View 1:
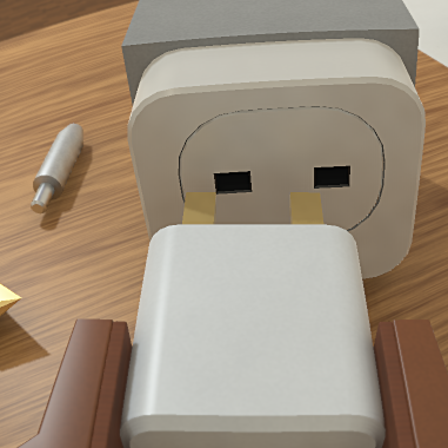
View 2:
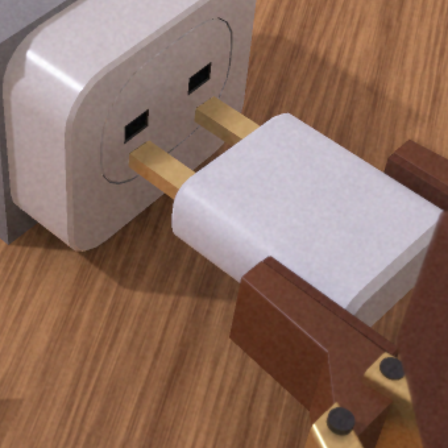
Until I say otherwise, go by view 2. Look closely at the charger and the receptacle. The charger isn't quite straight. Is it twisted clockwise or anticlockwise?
clockwise
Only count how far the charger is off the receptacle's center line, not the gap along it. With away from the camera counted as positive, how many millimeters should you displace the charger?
4 mm
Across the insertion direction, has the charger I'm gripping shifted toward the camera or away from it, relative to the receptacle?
It has shifted toward the camera.
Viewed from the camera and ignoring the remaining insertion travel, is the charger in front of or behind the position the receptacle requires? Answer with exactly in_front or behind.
in_front
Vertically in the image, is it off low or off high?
Low
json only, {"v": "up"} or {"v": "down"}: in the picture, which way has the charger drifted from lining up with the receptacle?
{"v": "down"}
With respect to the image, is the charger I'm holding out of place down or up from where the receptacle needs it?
down
